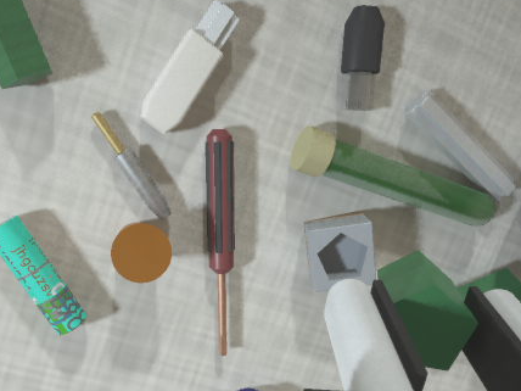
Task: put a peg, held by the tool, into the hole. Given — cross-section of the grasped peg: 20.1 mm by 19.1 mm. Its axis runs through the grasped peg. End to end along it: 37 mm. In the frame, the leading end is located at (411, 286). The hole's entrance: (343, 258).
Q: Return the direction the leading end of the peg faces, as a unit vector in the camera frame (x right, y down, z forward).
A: [0.25, -0.25, 0.93]
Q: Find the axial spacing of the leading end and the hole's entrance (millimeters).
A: 77.3 mm
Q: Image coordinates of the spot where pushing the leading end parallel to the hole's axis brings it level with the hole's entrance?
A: (359, 230)
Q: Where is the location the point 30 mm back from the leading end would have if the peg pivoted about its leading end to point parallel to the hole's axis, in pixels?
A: (449, 325)
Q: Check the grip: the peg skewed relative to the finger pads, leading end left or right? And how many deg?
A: right, 14.2 degrees
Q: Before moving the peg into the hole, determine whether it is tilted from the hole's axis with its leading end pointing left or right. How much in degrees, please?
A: right, 11.3 degrees
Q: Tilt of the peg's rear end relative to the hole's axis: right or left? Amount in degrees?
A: left, 11.3 degrees
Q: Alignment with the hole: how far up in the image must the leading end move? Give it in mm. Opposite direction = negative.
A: -12.1
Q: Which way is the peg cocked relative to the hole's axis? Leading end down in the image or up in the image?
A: down
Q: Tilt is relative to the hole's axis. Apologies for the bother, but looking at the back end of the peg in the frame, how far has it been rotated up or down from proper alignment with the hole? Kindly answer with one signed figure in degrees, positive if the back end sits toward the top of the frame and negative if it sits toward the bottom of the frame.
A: +1.8°
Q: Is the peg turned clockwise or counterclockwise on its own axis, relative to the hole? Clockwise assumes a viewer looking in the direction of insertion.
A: clockwise
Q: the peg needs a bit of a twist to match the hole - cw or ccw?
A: ccw
